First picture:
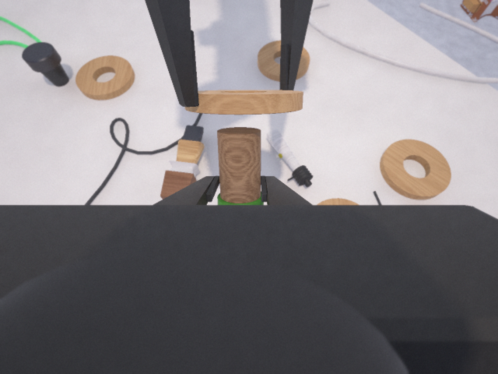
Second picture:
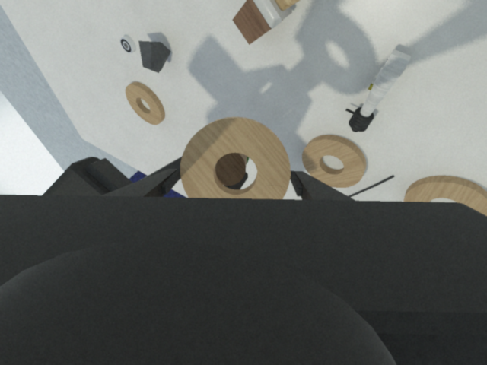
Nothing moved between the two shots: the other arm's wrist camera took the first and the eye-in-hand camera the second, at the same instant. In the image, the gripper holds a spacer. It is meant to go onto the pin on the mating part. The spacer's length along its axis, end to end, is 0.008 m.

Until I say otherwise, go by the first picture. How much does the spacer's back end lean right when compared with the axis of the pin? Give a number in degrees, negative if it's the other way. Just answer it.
0

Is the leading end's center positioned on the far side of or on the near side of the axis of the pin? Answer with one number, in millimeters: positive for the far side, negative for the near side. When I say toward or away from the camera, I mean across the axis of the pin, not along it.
5
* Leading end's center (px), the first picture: (244, 108)
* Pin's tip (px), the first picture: (239, 130)
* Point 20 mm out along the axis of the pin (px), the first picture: (237, 87)
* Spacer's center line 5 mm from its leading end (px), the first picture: (244, 97)
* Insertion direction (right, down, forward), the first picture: [0.00, 0.94, 0.35]
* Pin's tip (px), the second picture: (227, 168)
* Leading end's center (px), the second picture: (236, 170)
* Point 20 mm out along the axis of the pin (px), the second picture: (223, 178)
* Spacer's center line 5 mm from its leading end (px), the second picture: (235, 172)
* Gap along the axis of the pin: 10 mm
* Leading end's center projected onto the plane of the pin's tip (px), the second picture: (237, 165)
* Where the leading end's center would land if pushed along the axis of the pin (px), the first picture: (244, 128)

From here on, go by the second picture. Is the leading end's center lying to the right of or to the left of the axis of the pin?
Right

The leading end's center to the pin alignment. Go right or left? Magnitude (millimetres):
5 mm left
